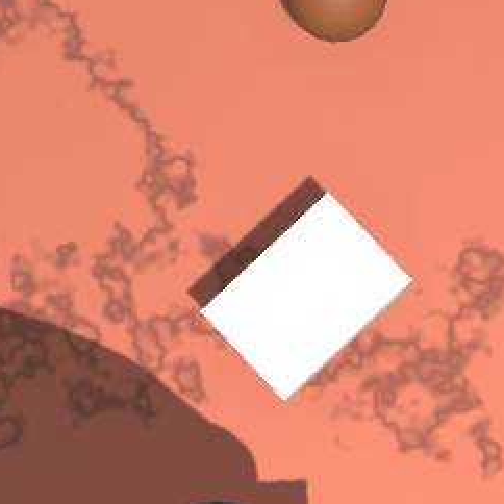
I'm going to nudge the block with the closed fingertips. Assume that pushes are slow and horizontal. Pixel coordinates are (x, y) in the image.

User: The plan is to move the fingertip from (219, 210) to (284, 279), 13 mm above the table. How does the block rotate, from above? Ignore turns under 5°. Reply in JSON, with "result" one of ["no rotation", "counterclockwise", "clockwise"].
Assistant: {"result": "no rotation"}
